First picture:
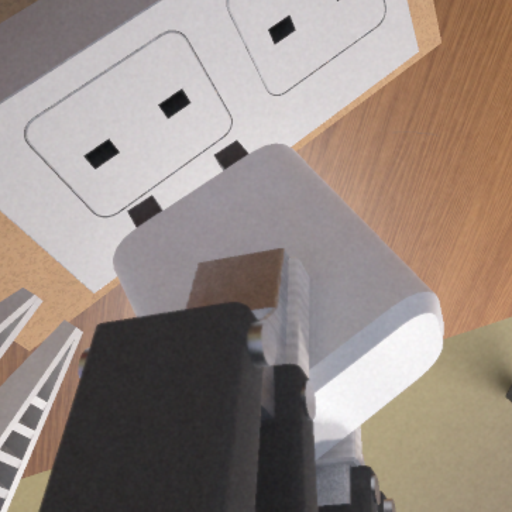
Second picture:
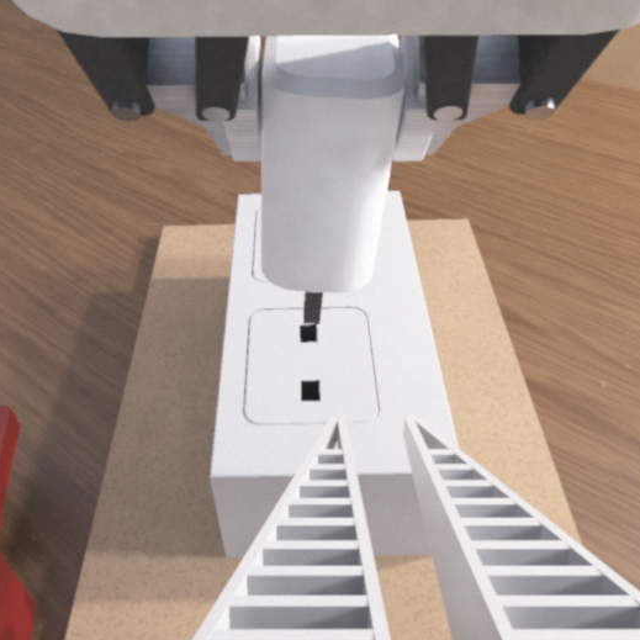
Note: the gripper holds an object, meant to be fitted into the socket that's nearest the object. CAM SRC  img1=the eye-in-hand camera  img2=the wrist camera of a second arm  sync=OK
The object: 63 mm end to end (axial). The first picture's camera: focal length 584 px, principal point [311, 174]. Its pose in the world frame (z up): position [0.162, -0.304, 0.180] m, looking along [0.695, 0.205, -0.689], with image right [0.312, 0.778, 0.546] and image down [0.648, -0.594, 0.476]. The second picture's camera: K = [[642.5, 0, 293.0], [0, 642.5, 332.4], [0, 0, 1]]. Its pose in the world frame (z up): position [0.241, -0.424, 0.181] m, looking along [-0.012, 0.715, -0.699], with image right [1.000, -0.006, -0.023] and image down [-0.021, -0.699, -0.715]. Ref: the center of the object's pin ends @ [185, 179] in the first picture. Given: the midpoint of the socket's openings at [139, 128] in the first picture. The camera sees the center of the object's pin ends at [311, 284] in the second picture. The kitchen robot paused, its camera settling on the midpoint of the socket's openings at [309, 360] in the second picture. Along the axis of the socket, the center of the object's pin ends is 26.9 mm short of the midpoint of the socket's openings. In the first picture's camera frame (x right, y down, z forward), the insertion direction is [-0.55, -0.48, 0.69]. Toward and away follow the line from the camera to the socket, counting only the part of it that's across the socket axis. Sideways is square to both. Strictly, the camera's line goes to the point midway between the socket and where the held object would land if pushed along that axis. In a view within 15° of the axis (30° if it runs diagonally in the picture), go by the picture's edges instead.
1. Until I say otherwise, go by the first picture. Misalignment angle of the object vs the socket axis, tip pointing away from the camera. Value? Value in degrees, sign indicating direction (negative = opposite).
-4
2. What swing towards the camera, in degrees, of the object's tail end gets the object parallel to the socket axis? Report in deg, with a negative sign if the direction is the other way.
+4
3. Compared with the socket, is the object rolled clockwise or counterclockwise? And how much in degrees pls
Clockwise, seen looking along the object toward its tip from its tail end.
clockwise, 2 degrees
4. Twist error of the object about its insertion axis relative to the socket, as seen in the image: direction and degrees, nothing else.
clockwise 2°
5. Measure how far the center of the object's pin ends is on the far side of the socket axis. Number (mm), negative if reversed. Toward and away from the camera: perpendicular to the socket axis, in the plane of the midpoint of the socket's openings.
+0.7
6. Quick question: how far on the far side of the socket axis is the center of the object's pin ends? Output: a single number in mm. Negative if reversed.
+0.7
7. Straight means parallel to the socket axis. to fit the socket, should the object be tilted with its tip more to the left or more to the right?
left
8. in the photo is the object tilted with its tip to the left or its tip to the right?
right
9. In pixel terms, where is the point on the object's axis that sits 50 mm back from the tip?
[302, 344]
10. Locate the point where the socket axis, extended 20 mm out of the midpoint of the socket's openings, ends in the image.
[168, 165]
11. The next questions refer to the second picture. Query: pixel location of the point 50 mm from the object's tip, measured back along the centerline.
[327, 97]
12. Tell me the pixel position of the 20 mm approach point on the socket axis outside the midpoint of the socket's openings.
[309, 307]
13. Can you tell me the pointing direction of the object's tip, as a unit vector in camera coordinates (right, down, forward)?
[-0.04, 0.68, 0.73]
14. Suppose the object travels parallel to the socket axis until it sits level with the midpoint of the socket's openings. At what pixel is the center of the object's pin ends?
[311, 357]
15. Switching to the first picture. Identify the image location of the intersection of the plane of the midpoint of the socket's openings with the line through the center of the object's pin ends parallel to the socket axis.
[143, 128]
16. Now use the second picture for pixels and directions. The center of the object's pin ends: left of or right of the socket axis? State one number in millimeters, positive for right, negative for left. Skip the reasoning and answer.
+0.7
